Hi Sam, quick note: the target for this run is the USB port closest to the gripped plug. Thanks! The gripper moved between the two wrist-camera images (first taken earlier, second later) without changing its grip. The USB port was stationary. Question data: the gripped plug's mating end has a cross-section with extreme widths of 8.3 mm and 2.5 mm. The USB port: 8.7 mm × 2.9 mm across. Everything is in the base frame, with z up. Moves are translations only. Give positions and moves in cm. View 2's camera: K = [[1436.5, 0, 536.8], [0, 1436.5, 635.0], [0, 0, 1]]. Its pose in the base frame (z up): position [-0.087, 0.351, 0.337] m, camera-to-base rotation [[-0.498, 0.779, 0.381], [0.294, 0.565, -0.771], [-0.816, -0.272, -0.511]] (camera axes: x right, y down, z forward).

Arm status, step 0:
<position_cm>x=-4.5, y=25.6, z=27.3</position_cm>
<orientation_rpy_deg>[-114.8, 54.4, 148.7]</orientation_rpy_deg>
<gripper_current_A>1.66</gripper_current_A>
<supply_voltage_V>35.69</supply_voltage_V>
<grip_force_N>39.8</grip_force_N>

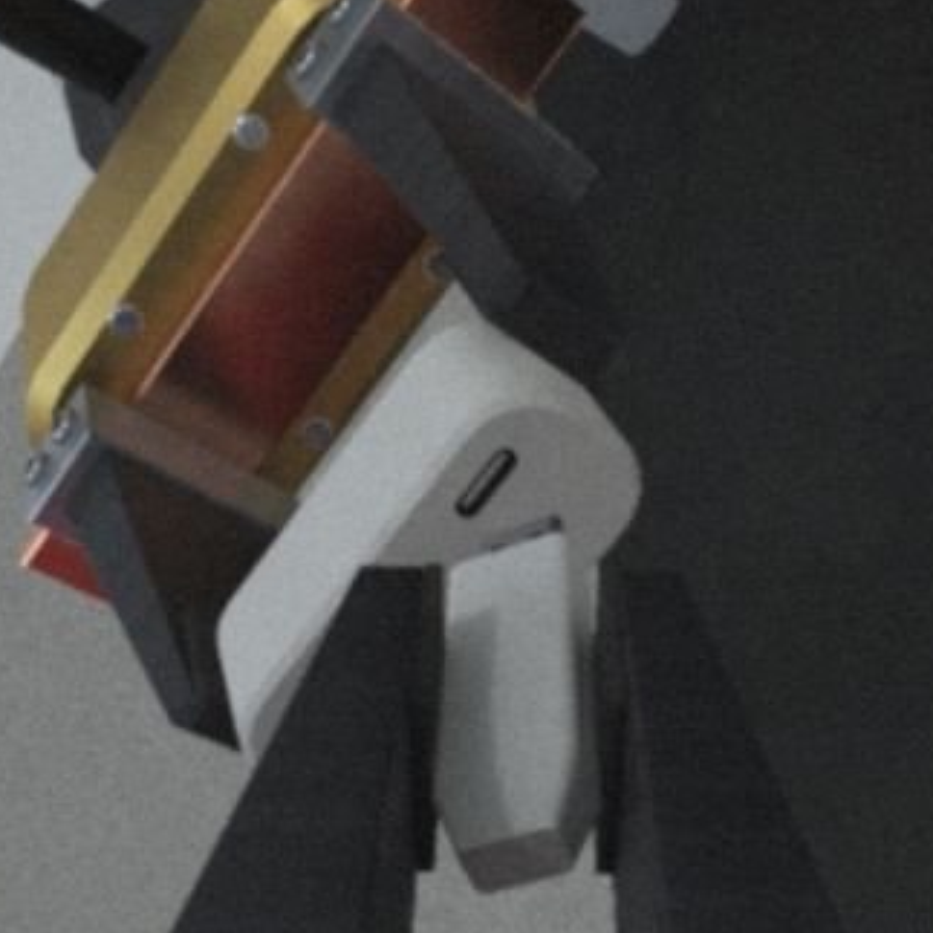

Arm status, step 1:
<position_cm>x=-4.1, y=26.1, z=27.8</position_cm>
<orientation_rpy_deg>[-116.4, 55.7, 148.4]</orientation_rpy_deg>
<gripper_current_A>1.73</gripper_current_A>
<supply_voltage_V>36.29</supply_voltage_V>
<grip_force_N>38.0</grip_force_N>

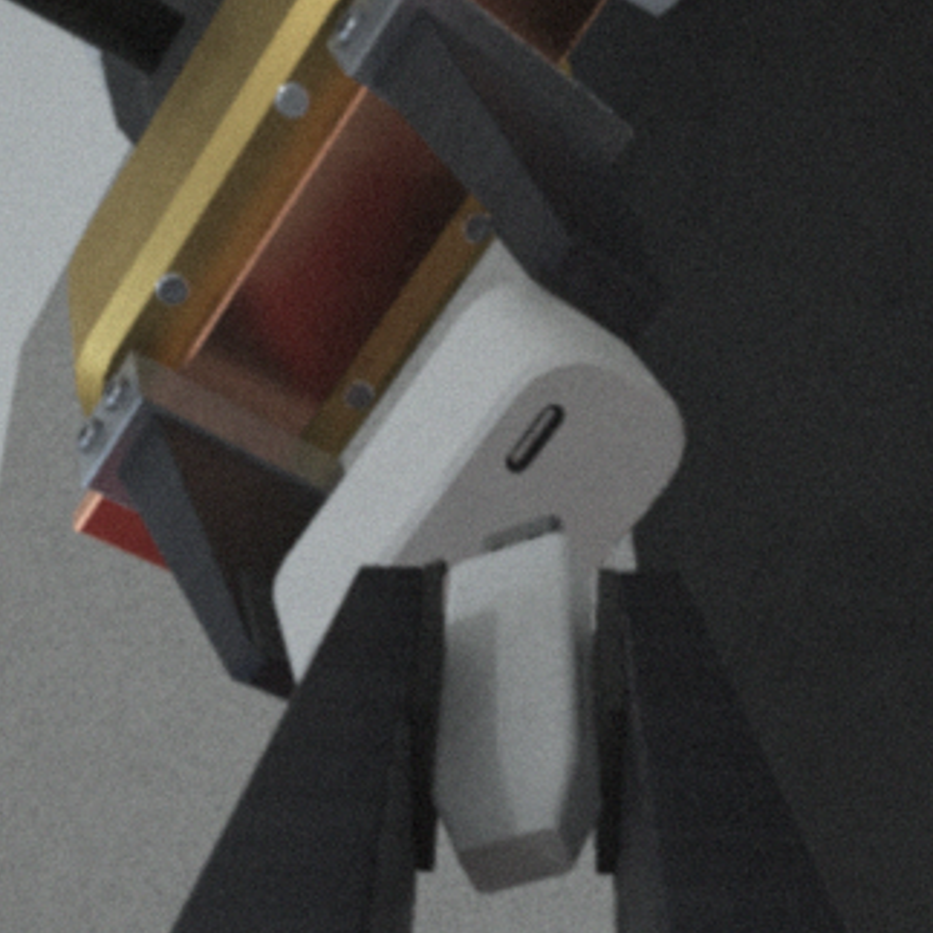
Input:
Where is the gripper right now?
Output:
x=-4.1, y=26.1, z=27.8

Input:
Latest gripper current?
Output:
1.73 A
